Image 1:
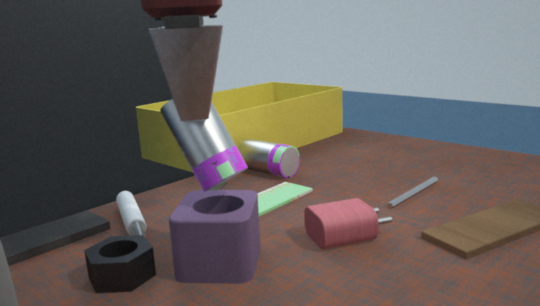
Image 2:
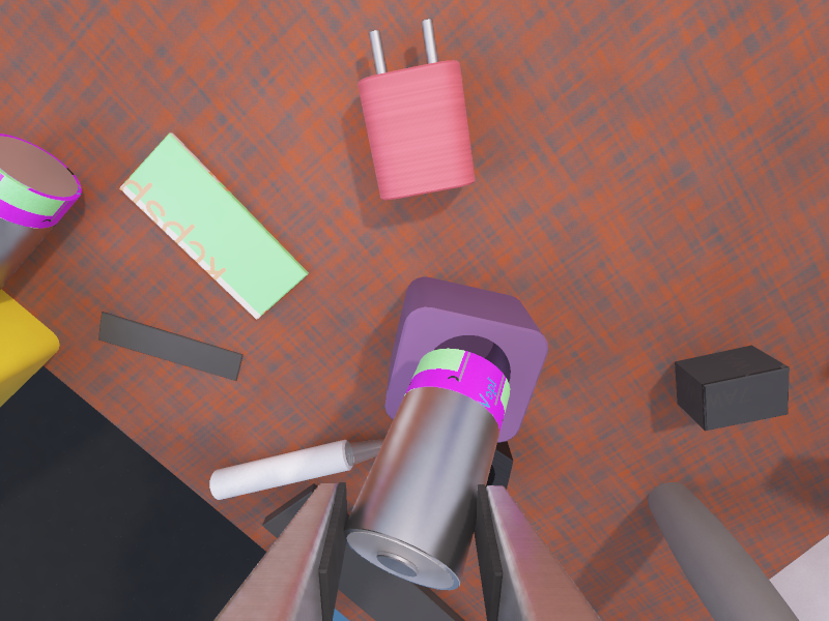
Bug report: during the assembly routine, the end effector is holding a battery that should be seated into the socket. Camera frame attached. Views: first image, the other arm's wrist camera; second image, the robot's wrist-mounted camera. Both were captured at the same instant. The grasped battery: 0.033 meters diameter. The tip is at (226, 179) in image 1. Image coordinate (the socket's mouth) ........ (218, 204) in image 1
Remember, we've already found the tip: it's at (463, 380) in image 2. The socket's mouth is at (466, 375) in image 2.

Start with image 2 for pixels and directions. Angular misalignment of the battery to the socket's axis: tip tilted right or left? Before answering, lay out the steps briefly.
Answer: Tip at (463, 380)
50 mm back along its center line: (413, 520)
If it were straight, that would be at (482, 480)
The difference has a component of 80.9 px left
At about 3.83 px/mm, that's 80.9 / 3.83 = 21.1 mm
Its back end leans asin(21.1 / 50) = 25° that way, so its tip points right
Final answer: Right
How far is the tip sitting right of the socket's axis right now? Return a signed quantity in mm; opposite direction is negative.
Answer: -1.7
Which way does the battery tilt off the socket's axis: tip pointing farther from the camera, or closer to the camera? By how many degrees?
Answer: Closer, 21°
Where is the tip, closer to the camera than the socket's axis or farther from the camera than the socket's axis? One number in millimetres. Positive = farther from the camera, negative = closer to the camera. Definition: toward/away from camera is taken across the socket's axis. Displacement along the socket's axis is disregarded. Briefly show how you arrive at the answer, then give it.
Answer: Image 2: tip at (463, 380), socket at (466, 375)
Image 1: tip at (226, 179), socket at (218, 204)
Let g be the gap along the axis, d the offset away from image 2's camera, and s the offset to the right in image 2
s ≈ -1.7 mm
In image 2 it looks 1.4 mm out along the axis: 0.48 g + 0.88 d + 0.01 s = 1.4
In image 1 it looks 15.5 mm out along the axis: 0.93 g - 0.08 d - 0.35 s = 15.5
Solving: g = 15.4 mm, d = -6.8 mm
Final answer: -6.8
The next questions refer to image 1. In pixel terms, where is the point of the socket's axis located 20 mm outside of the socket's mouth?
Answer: (216, 175)
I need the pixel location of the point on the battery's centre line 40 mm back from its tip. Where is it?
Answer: (197, 127)
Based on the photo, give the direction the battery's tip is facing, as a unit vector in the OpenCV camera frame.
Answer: [0.48, 0.87, -0.05]
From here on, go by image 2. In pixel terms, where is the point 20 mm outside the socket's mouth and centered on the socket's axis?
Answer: (472, 403)
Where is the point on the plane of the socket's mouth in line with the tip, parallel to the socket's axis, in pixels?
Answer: (459, 360)
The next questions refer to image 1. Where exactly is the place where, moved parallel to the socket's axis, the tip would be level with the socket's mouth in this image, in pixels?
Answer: (227, 201)
